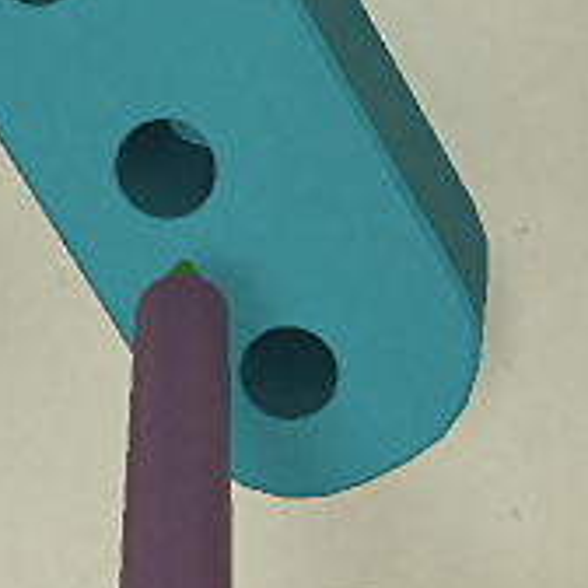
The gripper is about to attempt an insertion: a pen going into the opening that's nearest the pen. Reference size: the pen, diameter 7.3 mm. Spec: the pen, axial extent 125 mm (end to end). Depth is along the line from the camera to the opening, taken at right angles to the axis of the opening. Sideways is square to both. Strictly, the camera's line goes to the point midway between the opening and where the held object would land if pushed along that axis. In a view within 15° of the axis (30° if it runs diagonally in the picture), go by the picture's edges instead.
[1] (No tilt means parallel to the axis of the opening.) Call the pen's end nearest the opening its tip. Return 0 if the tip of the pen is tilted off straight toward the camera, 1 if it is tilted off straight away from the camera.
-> 0
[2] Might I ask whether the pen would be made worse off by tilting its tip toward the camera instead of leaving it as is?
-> Yes
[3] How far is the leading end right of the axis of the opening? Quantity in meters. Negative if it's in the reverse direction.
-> 0.0049
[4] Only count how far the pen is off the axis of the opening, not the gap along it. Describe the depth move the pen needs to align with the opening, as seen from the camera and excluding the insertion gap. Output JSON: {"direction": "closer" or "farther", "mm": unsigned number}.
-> {"direction": "closer", "mm": 3.6}
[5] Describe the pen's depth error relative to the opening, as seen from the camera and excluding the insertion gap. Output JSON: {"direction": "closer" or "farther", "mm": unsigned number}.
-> {"direction": "farther", "mm": 3.6}
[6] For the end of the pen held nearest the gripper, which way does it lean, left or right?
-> right
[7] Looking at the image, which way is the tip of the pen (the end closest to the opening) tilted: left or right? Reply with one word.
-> left
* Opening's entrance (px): (165,170)
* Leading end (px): (183,262)
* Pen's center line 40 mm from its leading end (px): (177,529)
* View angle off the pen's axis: 26°
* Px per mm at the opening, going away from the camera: 11.7
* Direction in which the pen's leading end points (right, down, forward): [0.02, -0.57, 0.82]
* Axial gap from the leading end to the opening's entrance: 0.0077 m
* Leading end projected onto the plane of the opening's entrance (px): (196,235)
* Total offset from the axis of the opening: 0.0061 m
